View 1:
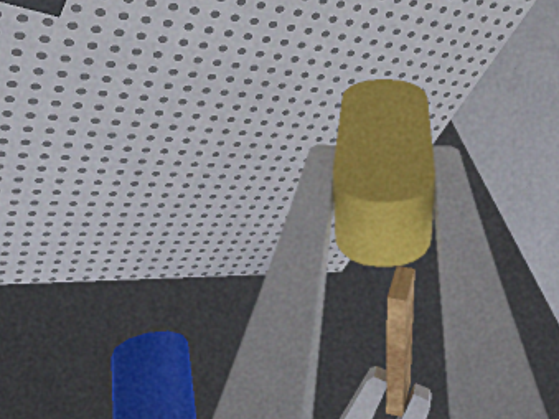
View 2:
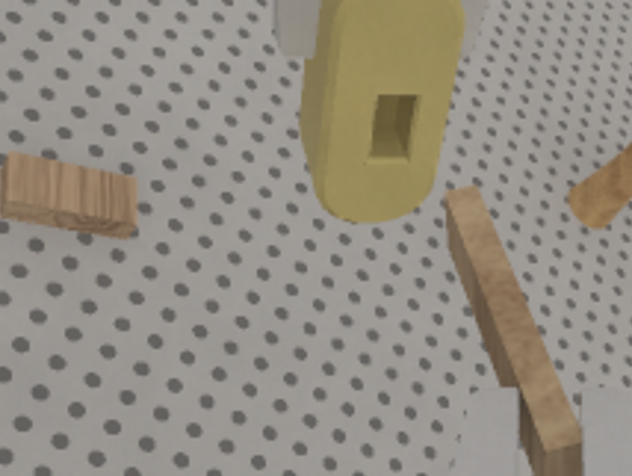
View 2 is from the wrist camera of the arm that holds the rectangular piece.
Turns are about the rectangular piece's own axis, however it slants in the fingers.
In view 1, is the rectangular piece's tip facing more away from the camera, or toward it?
Toward

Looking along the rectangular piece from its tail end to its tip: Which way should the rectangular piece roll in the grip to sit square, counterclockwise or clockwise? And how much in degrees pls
Counterclockwise, 1°
